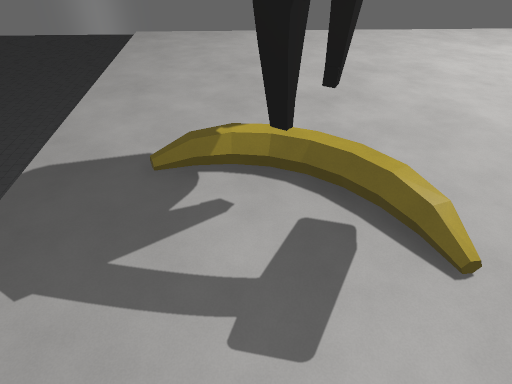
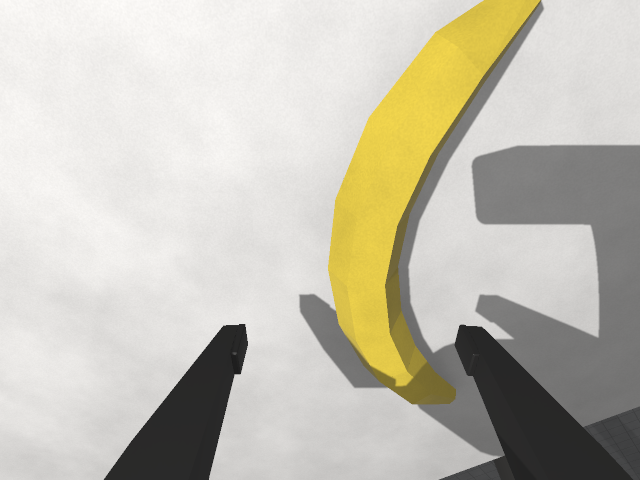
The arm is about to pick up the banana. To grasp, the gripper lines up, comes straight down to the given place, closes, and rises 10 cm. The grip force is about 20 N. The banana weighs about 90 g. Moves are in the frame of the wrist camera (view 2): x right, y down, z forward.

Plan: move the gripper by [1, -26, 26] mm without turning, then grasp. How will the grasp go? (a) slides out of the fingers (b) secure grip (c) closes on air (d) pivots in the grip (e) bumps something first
b

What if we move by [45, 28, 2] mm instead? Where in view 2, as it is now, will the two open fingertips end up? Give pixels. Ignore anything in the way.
[370, 408] and [576, 409]
